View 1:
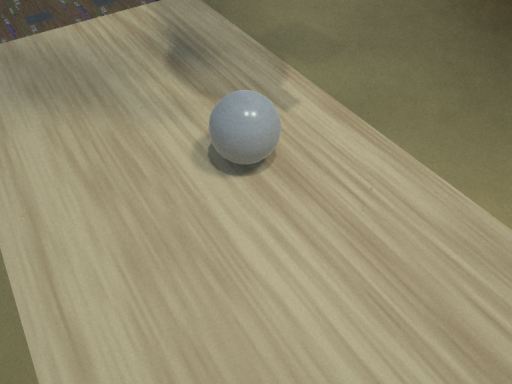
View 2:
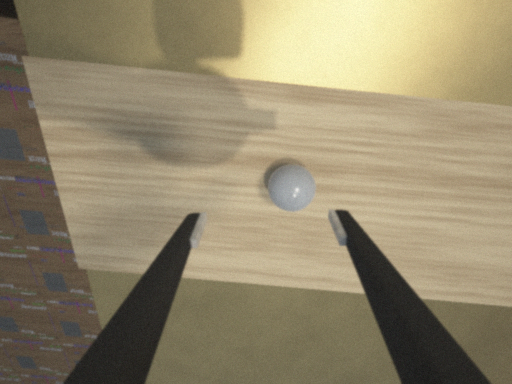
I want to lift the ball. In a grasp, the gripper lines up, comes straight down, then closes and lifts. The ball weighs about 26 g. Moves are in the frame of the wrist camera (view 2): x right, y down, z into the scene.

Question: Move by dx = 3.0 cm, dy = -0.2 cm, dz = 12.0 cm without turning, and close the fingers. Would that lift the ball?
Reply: No

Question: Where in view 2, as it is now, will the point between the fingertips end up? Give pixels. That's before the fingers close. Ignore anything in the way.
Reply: (296, 200)

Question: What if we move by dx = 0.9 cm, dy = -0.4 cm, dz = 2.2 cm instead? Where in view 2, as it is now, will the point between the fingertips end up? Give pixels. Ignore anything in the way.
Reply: (284, 202)

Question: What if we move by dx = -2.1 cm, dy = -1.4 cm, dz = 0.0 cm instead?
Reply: (215, 179)

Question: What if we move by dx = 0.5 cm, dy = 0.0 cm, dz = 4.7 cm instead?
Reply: (272, 207)

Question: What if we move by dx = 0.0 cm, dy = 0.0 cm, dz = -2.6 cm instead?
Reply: (270, 221)

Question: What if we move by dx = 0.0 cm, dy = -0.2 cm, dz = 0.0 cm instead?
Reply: (266, 209)

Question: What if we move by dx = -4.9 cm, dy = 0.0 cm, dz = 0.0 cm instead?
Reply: (147, 214)

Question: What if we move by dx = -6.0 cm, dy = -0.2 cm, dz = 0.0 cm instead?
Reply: (119, 210)
